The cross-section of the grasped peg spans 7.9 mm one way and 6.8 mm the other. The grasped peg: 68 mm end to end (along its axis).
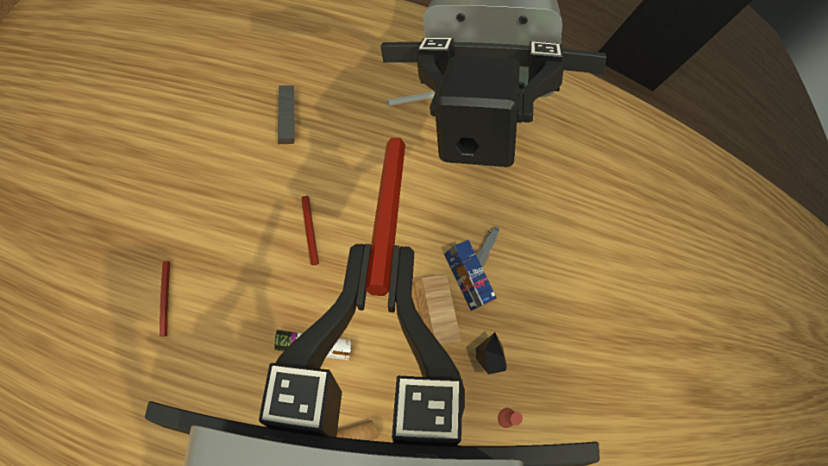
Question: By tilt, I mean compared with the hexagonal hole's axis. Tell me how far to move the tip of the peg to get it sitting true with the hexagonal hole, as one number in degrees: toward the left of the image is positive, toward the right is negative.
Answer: -10°

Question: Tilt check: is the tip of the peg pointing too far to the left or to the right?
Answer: left

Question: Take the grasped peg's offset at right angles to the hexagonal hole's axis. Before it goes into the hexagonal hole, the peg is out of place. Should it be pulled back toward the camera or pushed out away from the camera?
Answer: Pulled back

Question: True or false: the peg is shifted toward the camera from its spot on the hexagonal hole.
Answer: False

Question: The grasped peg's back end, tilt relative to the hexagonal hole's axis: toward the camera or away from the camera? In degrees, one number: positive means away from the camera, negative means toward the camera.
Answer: 2

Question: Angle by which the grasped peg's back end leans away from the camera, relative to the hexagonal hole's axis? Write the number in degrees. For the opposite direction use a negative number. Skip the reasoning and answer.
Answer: 2

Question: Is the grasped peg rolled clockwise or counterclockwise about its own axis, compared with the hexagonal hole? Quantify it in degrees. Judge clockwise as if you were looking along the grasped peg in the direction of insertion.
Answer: 7° clockwise

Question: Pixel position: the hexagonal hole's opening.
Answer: [467, 146]

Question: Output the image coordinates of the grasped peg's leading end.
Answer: [396, 144]

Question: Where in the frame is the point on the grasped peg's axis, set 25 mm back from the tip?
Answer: [390, 188]

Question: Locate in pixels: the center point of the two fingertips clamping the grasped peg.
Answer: [382, 248]

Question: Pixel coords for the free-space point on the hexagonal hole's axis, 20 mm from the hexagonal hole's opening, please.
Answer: [460, 179]

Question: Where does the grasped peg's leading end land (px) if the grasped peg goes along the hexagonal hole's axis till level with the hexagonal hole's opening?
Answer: [397, 141]
